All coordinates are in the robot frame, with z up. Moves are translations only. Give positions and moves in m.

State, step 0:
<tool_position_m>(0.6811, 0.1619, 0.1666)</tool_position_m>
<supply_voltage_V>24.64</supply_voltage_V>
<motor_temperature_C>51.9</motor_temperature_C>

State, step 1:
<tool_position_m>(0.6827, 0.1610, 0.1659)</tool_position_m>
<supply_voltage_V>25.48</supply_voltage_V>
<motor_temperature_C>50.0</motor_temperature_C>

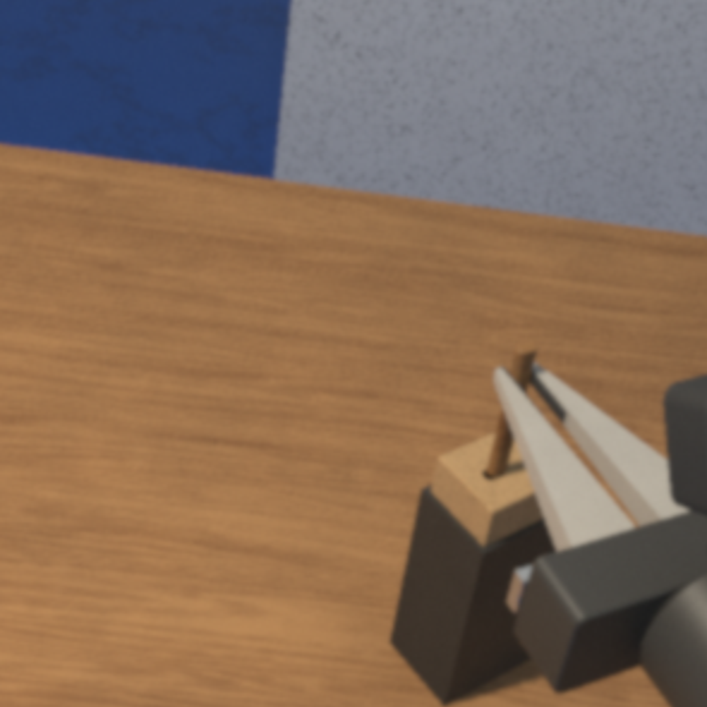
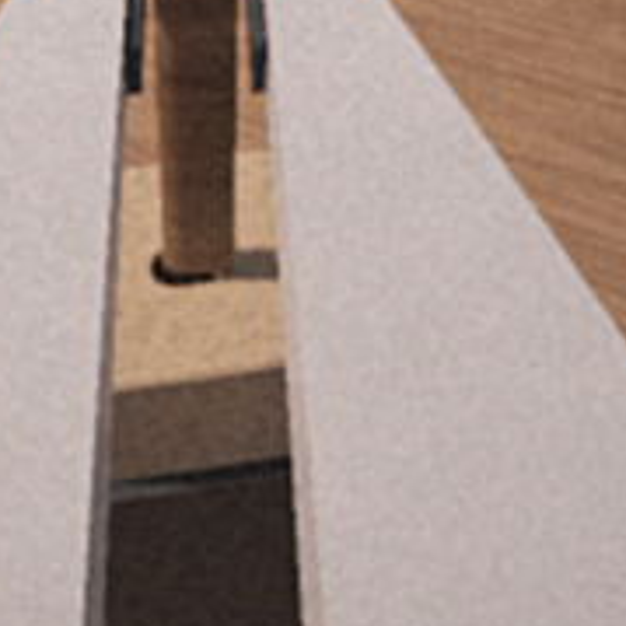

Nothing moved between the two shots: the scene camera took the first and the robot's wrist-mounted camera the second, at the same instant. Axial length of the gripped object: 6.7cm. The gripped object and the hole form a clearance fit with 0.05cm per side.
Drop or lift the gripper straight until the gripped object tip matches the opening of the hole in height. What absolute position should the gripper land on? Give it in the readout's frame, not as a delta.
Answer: (0.6827, 0.1610, 0.1647)

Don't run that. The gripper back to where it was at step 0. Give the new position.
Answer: (0.6811, 0.1619, 0.1666)
